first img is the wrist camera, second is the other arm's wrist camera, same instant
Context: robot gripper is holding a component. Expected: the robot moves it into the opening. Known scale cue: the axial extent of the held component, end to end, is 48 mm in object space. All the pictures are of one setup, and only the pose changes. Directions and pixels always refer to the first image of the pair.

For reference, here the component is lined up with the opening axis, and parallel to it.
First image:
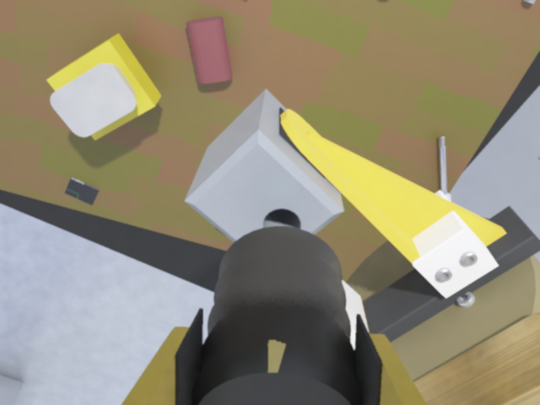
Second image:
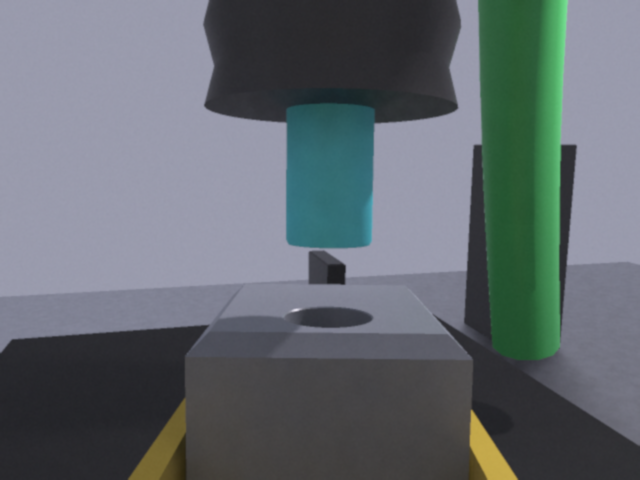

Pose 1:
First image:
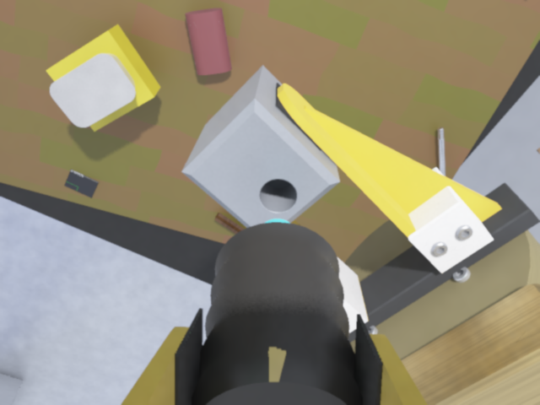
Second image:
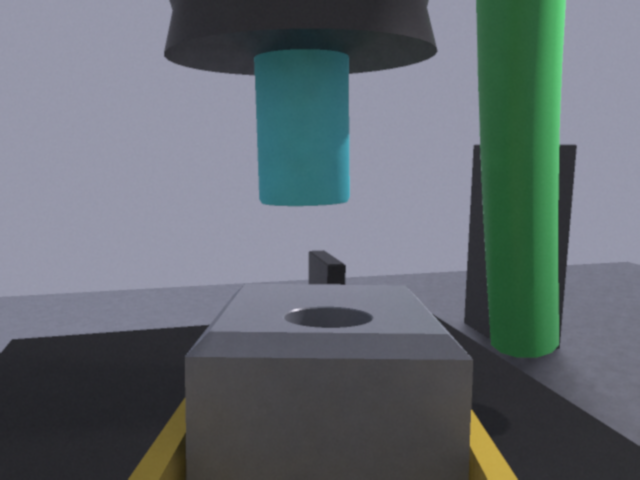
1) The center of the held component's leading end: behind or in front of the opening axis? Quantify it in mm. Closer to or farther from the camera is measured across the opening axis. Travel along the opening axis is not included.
behind, 3 mm

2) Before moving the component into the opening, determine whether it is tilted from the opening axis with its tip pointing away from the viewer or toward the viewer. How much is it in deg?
toward, 4°

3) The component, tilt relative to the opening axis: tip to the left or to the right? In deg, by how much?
left, 1°

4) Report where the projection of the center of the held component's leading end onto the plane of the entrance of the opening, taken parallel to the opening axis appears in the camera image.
(278, 208)

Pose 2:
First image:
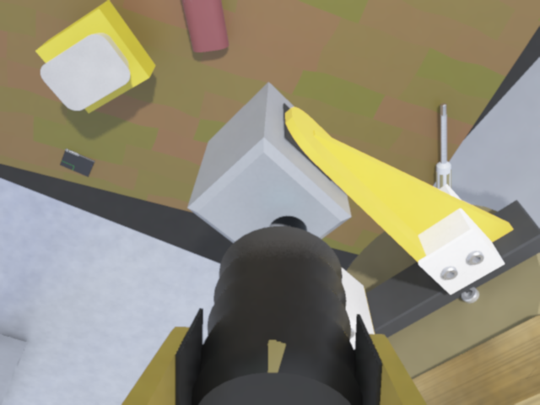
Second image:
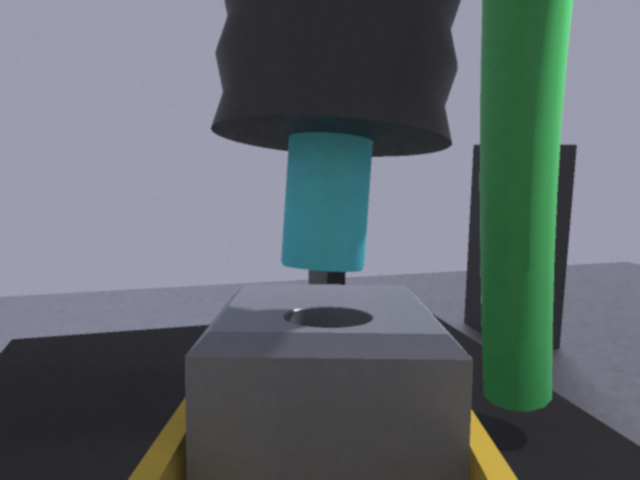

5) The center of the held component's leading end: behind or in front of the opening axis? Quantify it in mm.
in front, 1 mm

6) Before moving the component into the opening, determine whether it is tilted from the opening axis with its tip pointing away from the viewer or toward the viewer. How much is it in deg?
away, 5°

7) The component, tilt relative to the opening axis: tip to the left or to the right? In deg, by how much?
right, 1°

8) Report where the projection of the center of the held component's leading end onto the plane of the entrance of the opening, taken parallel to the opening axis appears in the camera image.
(281, 229)
